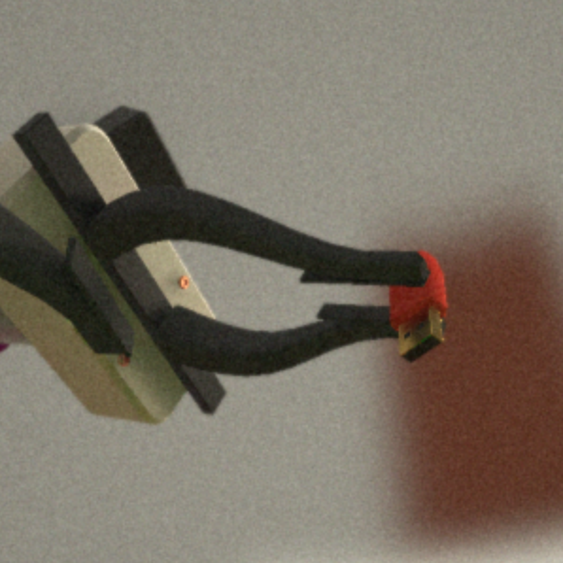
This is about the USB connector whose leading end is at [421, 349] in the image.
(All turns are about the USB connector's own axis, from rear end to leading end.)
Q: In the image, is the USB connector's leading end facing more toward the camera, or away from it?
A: toward
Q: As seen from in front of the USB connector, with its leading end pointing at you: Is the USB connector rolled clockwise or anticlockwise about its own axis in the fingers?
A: anticlockwise
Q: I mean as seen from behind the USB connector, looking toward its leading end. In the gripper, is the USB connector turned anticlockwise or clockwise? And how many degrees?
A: clockwise, 29 degrees
